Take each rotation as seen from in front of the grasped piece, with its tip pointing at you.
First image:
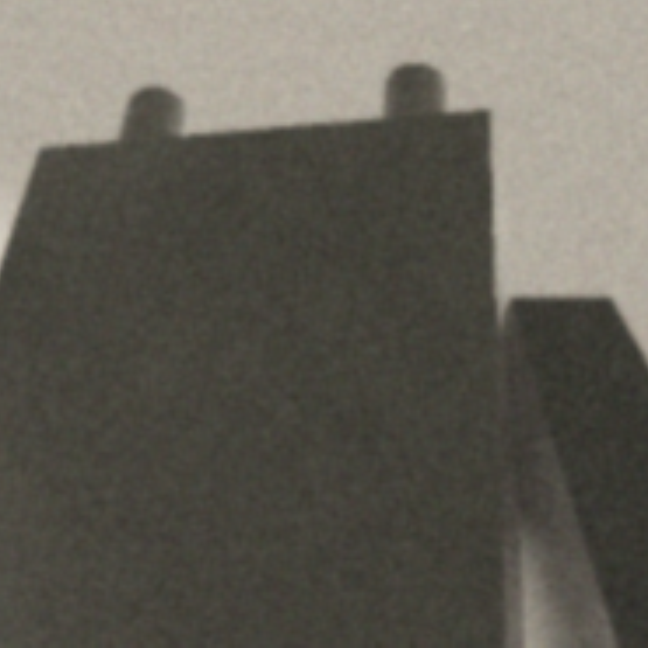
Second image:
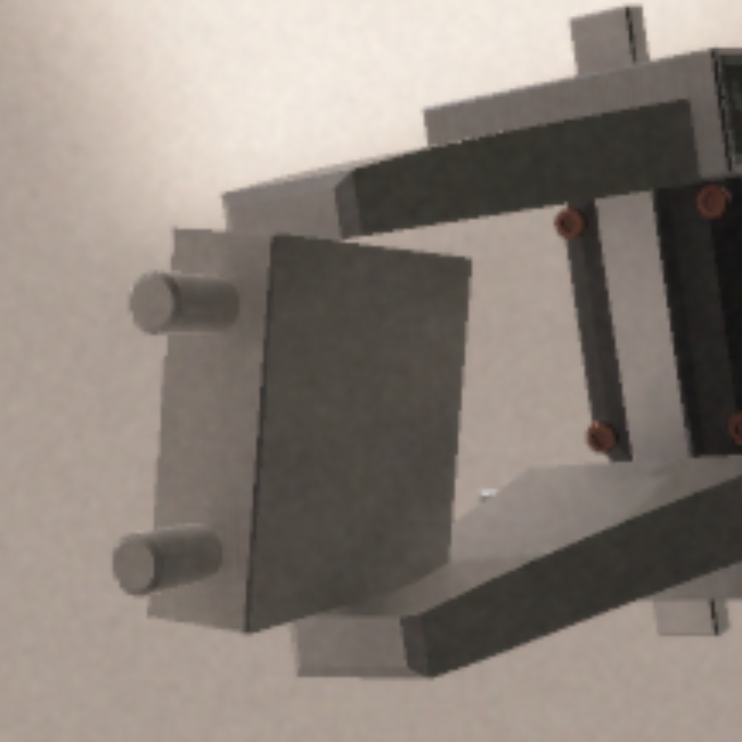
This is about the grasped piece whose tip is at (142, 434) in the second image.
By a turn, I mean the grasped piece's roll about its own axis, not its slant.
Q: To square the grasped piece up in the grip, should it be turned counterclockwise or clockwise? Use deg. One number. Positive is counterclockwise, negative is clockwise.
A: 11.0
